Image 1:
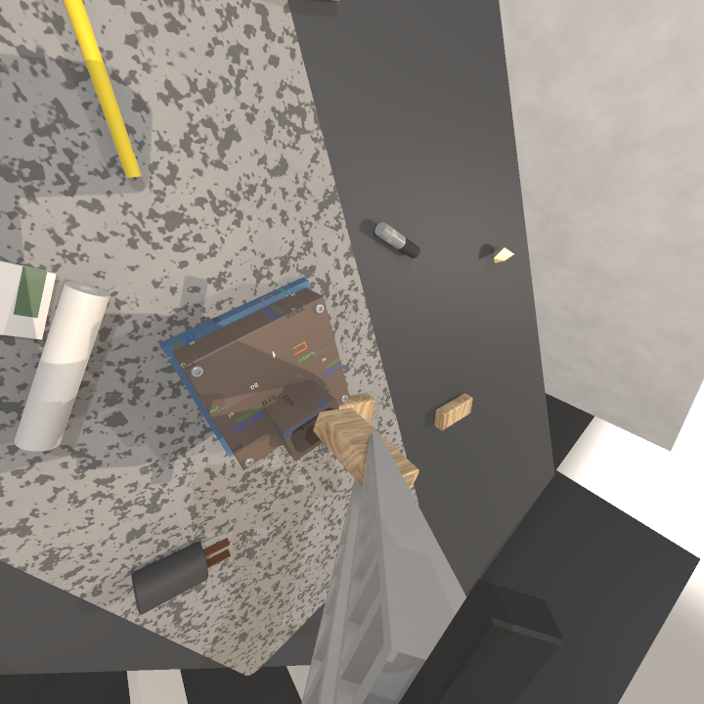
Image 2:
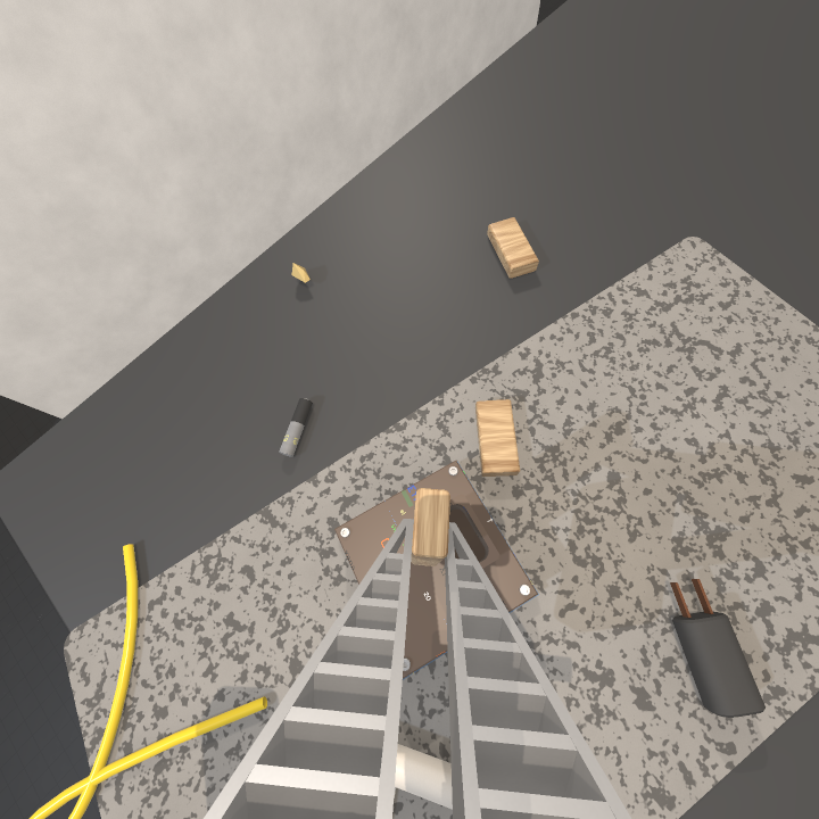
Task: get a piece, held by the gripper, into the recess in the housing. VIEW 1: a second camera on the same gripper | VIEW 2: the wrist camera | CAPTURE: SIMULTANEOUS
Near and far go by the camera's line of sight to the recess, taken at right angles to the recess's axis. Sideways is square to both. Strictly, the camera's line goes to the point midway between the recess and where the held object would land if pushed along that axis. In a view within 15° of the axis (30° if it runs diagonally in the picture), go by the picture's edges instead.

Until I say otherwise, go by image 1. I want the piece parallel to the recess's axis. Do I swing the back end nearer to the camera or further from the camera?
Nearer
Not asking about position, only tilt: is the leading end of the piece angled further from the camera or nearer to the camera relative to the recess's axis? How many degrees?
Nearer, 6°
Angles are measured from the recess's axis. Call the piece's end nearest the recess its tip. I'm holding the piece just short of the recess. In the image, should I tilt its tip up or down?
Down
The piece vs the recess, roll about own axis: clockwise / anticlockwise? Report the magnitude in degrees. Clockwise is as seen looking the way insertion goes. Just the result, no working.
Clockwise, 33°
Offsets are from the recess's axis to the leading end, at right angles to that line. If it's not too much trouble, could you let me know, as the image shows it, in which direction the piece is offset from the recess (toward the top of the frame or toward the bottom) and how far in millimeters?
Toward the top of the frame, 11.4 mm
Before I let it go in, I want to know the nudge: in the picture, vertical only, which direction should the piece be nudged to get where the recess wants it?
Down
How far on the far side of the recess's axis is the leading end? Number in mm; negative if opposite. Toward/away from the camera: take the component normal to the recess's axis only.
-13.5
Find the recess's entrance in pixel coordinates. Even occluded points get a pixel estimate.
[315, 429]
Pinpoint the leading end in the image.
[333, 418]
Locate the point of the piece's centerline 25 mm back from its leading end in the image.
[361, 448]
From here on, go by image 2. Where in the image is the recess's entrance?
[460, 536]
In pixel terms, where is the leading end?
[425, 538]
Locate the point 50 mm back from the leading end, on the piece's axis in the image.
[431, 522]
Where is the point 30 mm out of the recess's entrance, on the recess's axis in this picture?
[462, 531]
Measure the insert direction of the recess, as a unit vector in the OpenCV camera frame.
[0.09, 0.38, 0.92]
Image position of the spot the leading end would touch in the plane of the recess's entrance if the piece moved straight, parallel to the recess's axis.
[427, 540]
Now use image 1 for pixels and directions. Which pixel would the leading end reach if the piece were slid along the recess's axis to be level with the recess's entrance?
[318, 404]
